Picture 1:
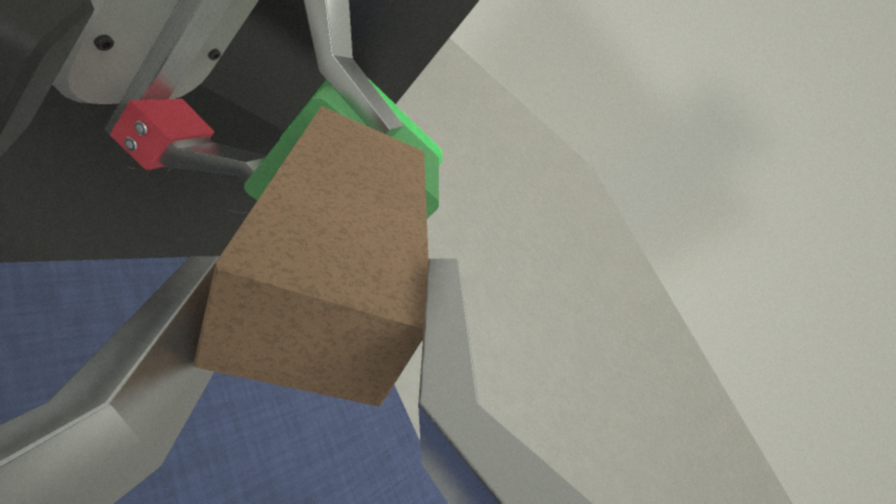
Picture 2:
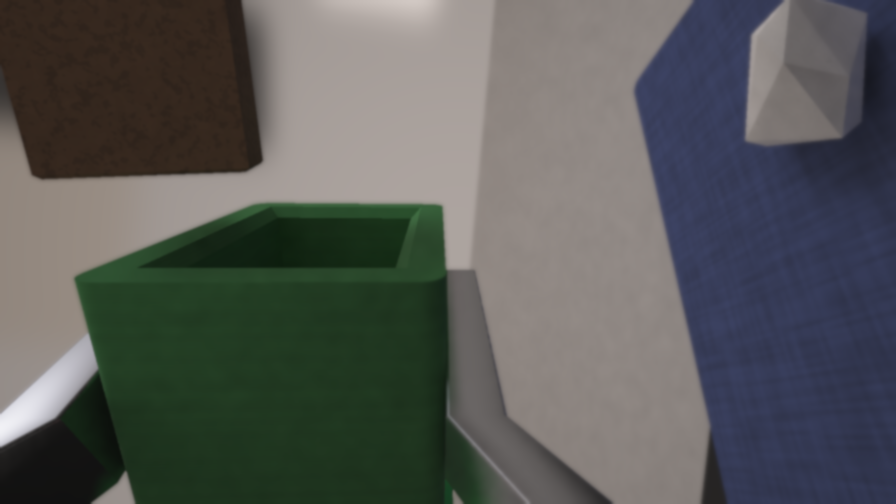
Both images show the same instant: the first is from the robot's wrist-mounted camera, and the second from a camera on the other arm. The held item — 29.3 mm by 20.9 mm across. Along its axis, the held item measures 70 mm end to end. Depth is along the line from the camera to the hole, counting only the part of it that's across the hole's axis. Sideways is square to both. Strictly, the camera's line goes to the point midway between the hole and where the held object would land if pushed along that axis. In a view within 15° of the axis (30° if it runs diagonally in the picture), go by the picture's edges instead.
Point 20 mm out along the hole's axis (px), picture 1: (331, 228)
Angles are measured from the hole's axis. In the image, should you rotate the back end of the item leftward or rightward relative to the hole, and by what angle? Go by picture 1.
Leftward, 2°
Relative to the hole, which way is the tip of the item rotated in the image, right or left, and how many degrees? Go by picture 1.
Left, 2 degrees
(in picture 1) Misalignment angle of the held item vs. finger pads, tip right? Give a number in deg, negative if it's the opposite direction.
-4
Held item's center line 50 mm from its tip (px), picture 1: (333, 267)
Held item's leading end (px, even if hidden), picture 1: (362, 161)
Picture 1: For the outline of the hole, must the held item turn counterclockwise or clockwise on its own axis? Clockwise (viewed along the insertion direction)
Clockwise
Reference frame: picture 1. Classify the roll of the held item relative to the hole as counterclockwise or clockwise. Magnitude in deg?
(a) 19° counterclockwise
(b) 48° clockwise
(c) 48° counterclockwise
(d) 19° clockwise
a
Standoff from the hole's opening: 0.0101 m
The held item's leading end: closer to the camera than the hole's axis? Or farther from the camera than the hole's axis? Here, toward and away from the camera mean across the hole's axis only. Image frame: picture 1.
Closer
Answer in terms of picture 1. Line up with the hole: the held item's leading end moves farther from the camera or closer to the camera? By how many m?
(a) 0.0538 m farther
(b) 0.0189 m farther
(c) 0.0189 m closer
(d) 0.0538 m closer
b
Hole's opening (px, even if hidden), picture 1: (344, 196)
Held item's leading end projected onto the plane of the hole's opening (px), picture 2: (192, 235)
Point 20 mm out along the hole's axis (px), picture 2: (309, 103)
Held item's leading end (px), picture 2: (180, 169)
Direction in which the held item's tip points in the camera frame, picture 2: [0.02, 0.97, 0.26]
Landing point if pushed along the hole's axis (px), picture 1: (367, 148)
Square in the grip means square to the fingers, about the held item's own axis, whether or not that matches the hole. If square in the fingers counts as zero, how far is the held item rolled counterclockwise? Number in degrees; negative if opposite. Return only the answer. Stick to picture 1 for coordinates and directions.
-26
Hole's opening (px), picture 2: (320, 228)
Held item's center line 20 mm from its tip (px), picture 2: (152, 19)
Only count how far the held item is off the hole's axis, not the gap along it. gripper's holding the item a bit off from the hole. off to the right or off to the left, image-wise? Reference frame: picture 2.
to the left
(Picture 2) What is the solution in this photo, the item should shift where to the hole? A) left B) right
B
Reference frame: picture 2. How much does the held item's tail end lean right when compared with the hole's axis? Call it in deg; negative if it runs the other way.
-1
